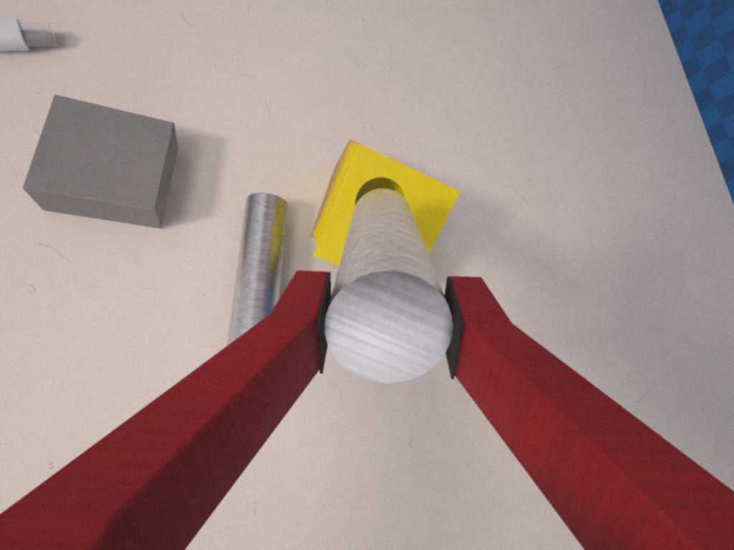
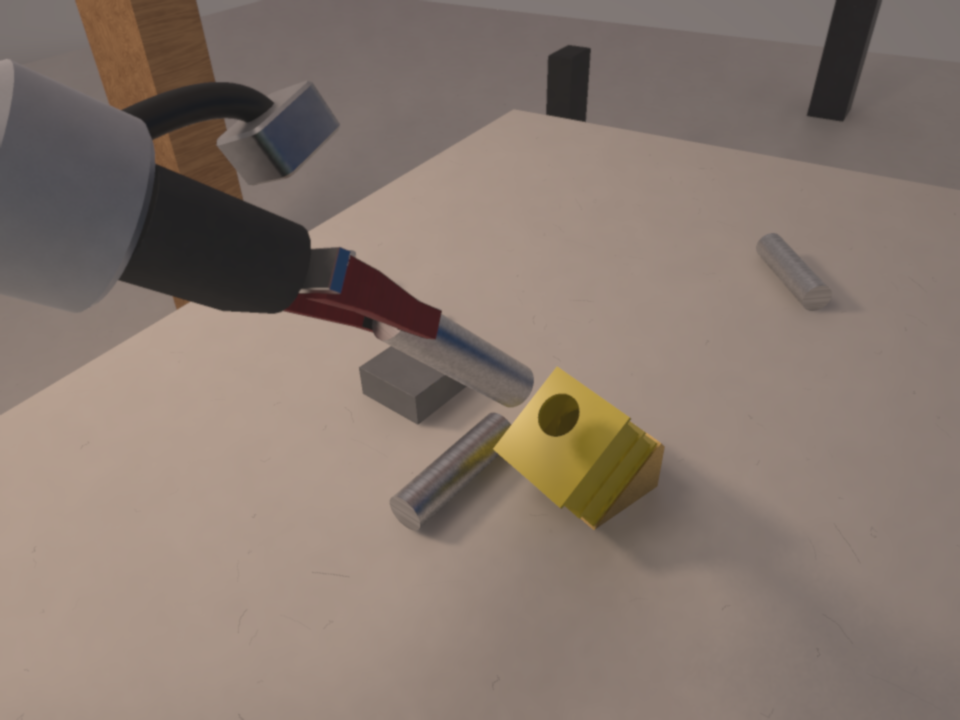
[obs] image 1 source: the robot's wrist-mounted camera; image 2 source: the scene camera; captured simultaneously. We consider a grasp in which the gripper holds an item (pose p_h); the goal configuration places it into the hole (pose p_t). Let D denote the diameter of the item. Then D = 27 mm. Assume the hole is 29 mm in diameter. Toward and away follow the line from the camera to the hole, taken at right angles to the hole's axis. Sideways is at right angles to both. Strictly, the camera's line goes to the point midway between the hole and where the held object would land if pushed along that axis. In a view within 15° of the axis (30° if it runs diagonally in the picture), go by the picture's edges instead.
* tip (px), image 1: (382, 218)
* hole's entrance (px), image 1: (380, 203)
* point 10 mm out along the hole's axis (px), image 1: (383, 206)
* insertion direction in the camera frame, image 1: [-0.13, -0.33, 0.93]
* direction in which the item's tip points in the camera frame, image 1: [0.02, -0.37, 0.93]
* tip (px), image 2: (515, 385)
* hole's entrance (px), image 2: (558, 414)
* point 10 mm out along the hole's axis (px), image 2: (551, 409)
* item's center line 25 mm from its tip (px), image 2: (488, 370)
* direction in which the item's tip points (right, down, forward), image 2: [0.63, 0.37, 0.68]
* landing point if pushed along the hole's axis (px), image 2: (549, 412)
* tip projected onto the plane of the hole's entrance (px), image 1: (368, 202)
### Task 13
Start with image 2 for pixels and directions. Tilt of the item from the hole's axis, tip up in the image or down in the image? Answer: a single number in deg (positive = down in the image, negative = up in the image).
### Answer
-5.5
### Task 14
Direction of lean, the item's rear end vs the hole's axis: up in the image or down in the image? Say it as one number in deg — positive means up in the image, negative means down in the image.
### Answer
-5.5
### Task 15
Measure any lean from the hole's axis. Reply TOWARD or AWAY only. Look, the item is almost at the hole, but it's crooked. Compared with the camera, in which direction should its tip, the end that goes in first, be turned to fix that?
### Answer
AWAY
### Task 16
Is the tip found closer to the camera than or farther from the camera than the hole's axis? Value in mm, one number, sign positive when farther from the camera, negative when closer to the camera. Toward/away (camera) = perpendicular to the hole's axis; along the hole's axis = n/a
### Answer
6.4
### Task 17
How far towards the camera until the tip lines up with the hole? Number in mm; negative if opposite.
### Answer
6.4
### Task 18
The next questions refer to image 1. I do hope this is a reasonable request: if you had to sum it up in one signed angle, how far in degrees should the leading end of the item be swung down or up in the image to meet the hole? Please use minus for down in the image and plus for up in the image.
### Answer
-2.1°
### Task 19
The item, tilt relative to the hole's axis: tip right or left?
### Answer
right
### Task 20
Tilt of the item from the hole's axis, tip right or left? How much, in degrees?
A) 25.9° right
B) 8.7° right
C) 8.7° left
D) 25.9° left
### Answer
B
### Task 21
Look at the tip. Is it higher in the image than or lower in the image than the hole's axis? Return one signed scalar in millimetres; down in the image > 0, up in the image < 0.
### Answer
-0.6
